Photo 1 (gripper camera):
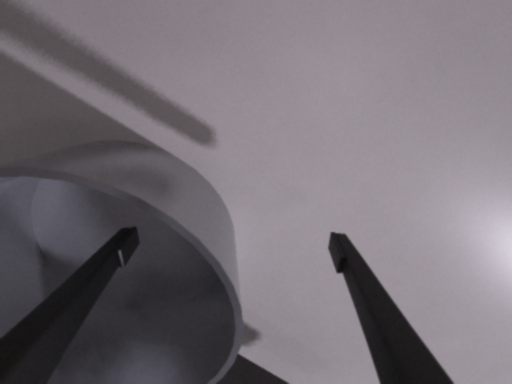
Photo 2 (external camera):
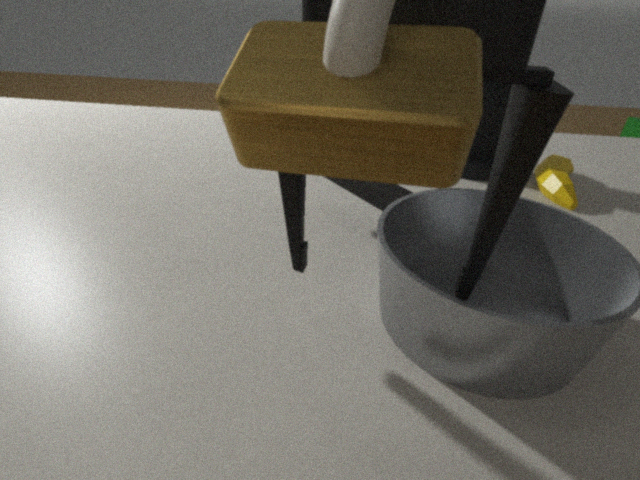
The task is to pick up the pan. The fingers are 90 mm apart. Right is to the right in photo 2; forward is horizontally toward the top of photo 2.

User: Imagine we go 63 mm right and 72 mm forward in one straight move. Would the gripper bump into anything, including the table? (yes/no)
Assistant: yes
